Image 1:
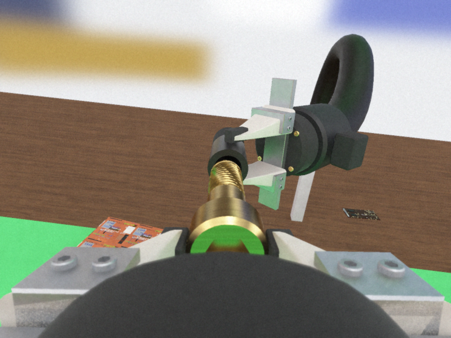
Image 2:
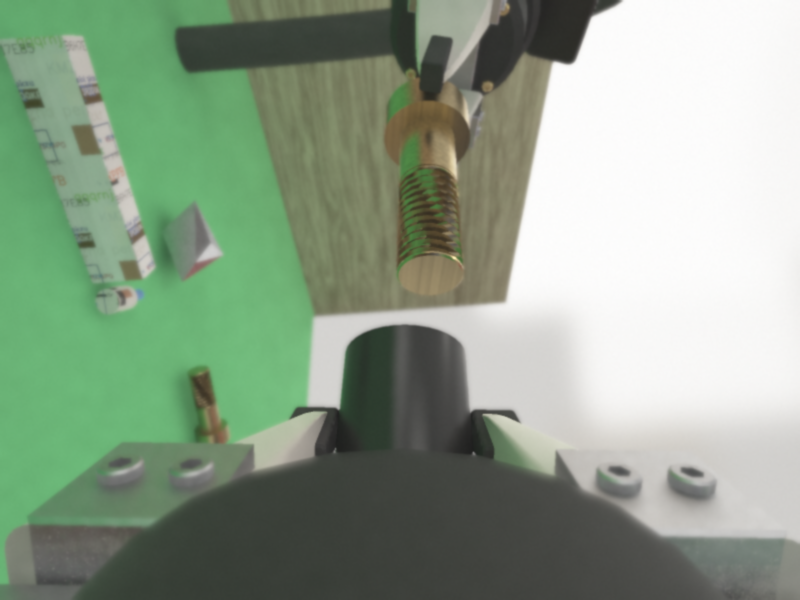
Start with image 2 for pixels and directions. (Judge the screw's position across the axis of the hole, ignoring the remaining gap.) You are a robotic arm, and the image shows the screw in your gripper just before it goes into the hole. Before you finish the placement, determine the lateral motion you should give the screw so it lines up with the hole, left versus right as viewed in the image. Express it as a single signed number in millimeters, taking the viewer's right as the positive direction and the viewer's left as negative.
-6.7 mm

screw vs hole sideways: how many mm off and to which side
6.7 mm, right

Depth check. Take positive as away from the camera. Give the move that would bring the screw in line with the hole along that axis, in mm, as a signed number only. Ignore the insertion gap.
-1.7

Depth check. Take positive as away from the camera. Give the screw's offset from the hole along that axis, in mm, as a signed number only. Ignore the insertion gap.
+1.7
